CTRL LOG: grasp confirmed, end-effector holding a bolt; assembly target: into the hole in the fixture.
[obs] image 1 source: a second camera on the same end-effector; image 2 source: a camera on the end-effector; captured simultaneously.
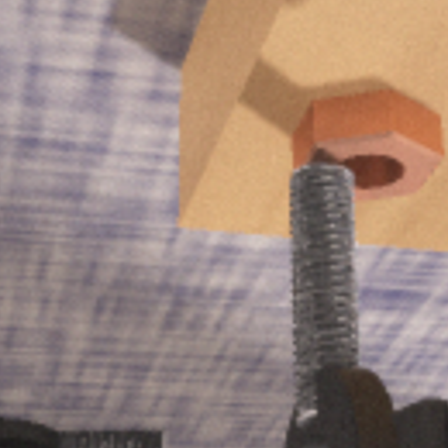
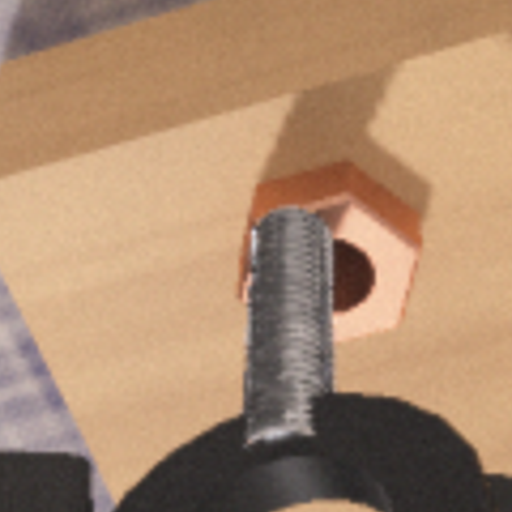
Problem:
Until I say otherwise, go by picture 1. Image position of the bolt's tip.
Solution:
[320, 176]
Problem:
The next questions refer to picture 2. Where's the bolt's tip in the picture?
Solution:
[291, 238]
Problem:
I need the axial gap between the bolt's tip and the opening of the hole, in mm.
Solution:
0.2 mm
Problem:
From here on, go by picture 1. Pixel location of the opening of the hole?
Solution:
[368, 171]
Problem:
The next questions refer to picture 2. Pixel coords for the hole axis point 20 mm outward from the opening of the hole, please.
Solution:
[332, 470]
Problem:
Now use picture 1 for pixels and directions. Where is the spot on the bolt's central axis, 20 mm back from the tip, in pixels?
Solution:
[329, 385]
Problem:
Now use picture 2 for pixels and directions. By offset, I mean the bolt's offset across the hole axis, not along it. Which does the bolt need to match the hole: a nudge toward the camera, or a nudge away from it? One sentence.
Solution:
It needs a nudge away from the camera.
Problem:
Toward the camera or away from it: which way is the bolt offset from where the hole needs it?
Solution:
Toward
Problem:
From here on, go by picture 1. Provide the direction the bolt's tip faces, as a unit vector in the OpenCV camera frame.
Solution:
[-0.04, -0.87, 0.48]
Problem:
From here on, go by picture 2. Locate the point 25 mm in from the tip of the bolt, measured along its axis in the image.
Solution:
[287, 486]
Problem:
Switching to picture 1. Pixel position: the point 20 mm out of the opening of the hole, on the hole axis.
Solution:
[380, 380]
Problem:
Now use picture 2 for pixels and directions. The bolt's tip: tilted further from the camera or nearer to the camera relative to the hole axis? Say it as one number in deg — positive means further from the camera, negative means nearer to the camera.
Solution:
0
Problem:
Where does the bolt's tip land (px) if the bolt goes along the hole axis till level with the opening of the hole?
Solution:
[291, 237]
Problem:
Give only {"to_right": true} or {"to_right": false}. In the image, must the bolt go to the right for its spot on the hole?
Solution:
{"to_right": true}
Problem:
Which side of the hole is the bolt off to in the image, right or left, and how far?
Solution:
Left, 2.7 mm
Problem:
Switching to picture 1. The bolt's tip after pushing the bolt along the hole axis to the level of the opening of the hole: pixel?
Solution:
[320, 174]
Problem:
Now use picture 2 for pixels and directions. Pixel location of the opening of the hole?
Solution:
[328, 276]
